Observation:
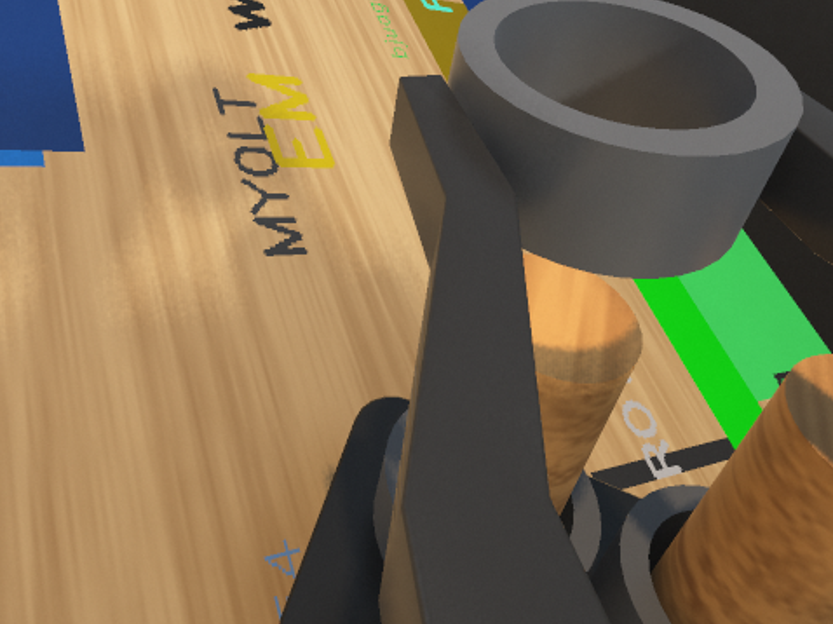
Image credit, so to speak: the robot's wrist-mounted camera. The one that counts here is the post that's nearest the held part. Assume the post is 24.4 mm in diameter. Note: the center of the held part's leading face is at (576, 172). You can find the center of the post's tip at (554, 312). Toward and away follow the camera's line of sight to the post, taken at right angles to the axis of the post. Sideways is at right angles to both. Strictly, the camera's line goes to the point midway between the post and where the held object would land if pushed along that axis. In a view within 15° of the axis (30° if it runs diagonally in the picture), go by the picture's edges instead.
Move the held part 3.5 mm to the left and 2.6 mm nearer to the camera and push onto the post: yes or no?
No. That move goes the wrong way. Shift the held part 3.5 mm to the right and 2.6 mm nearer to the camera. Then push it straight on.
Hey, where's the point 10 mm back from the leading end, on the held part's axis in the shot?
(596, 116)
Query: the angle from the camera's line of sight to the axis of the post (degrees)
44°
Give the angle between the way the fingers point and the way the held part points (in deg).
88°
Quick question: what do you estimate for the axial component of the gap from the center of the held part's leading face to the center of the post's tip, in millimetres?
25.2 mm
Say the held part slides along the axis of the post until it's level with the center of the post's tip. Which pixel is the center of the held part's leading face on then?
(534, 291)
